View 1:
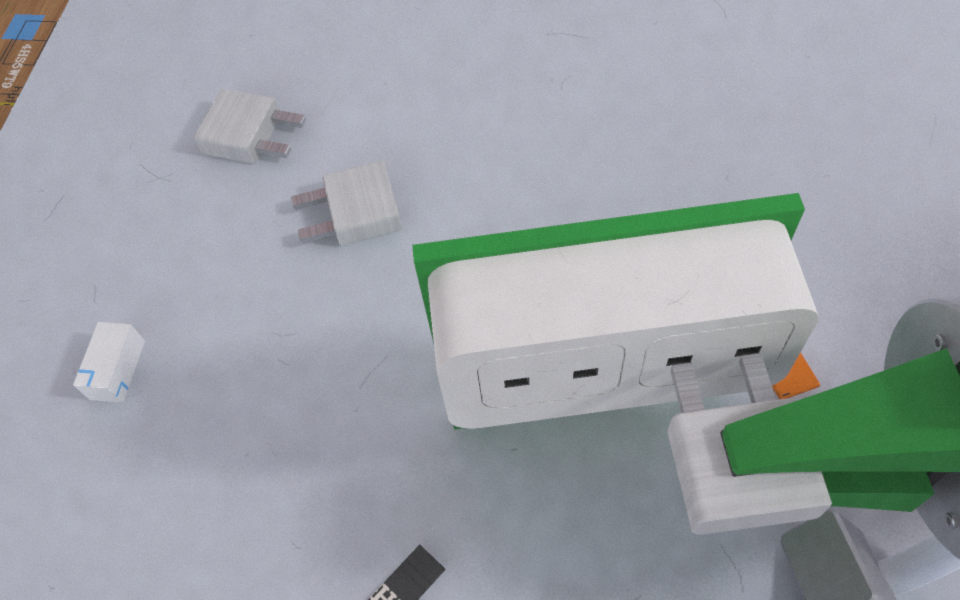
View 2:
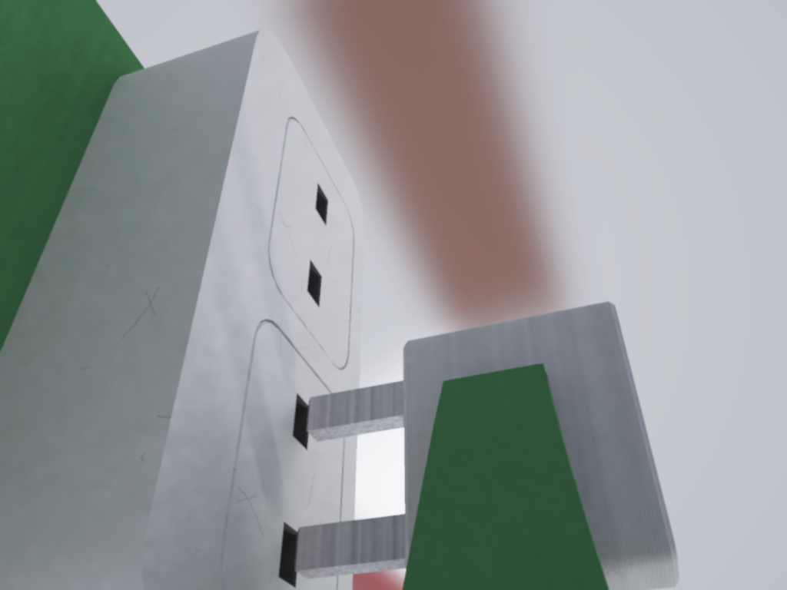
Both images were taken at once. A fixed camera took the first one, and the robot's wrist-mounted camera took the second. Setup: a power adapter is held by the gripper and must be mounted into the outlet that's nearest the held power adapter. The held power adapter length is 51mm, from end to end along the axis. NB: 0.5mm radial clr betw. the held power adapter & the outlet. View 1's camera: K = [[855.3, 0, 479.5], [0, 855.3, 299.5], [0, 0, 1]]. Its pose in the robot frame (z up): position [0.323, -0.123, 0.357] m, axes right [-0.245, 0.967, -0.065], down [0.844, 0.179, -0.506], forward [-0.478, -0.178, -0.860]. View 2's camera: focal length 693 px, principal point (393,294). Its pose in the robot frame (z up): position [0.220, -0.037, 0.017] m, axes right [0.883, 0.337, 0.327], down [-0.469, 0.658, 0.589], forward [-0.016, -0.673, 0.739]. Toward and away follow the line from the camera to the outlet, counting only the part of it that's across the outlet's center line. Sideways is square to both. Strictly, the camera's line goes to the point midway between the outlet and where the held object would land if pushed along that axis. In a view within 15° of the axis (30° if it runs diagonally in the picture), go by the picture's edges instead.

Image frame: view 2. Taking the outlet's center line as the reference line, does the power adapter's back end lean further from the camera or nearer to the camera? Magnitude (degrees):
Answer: 0.0 deg
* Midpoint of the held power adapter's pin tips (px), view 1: (715,360)
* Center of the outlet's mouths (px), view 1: (713,356)
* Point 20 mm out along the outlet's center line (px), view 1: (730,414)
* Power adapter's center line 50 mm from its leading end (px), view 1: (760,515)
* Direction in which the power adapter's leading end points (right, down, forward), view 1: [-0.12, -0.85, 0.51]
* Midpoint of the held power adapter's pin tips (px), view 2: (306,482)
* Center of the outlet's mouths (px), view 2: (296,483)
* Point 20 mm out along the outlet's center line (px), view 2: (417,466)
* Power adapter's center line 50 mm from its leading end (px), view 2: (634,433)
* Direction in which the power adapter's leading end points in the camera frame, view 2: [-0.95, 0.20, 0.26]
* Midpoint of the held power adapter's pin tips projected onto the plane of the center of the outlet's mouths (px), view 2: (296,483)
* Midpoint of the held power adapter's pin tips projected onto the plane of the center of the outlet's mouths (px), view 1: (713,356)

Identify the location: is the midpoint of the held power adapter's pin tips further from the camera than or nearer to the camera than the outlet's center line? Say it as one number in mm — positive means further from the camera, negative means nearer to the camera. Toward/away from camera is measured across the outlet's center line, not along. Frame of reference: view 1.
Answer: 0

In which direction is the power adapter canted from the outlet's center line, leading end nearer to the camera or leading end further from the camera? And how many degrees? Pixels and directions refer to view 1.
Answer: 0.0 deg
